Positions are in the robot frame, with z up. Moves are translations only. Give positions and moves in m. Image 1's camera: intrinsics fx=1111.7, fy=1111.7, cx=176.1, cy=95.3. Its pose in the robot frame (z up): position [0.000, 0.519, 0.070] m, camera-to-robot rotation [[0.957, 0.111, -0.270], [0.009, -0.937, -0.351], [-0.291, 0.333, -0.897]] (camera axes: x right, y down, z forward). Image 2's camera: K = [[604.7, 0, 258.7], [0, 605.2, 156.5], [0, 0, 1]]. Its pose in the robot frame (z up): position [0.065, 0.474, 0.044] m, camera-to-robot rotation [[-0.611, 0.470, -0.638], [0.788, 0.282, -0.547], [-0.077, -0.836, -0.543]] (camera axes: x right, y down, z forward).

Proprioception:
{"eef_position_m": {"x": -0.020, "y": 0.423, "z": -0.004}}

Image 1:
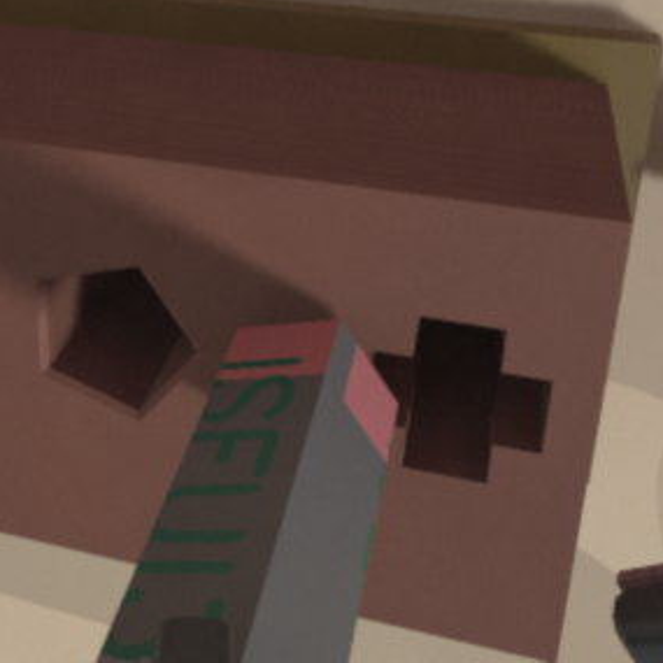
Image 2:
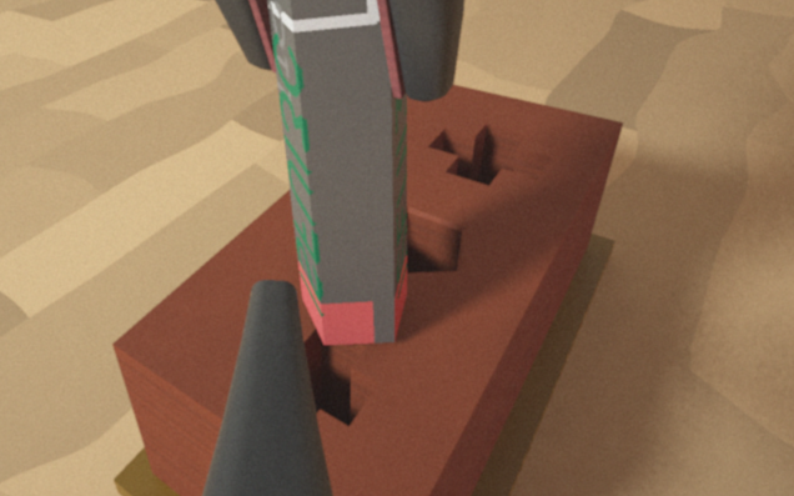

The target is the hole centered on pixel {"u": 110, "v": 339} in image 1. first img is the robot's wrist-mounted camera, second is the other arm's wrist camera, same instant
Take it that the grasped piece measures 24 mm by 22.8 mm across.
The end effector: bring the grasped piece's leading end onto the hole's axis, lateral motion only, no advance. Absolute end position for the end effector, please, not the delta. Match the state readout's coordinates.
{"x": -0.050, "y": 0.424, "z": -0.004}
